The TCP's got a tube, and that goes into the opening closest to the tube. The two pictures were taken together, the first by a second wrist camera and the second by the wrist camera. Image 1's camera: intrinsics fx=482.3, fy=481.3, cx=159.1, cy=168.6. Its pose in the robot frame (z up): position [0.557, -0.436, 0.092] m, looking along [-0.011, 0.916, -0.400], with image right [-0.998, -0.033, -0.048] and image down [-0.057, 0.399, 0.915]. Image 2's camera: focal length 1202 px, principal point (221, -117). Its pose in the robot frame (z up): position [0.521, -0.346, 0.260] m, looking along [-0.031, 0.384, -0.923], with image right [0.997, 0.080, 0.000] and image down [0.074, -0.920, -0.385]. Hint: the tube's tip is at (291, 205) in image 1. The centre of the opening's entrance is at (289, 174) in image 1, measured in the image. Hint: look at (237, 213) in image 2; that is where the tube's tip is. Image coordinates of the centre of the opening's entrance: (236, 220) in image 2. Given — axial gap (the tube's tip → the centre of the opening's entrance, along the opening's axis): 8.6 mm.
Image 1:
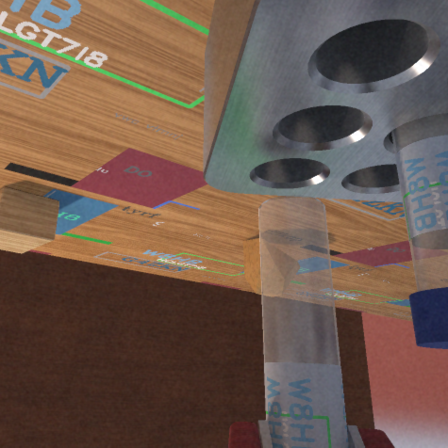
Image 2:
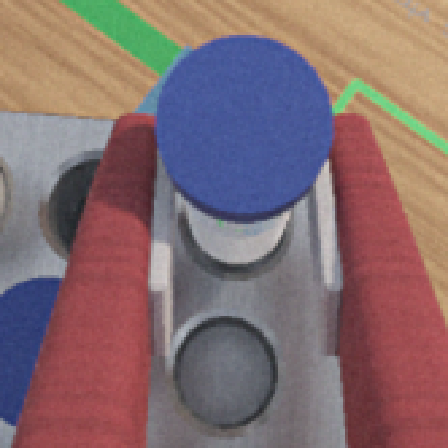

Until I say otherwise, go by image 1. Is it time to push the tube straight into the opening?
Yes. It's lined up and straight, so slide it straight in.
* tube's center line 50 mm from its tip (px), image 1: (305, 423)
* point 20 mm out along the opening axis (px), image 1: (293, 248)
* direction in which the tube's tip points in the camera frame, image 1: [0.05, -0.92, 0.40]
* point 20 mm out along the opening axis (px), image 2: (238, 204)
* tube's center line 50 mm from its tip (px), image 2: (241, 163)
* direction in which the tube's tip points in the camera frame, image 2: [0.00, 0.39, 0.92]
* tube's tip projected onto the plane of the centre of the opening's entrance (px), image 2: (236, 219)
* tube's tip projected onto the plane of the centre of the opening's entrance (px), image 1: (289, 174)
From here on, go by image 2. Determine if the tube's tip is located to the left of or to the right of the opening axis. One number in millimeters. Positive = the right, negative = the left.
0
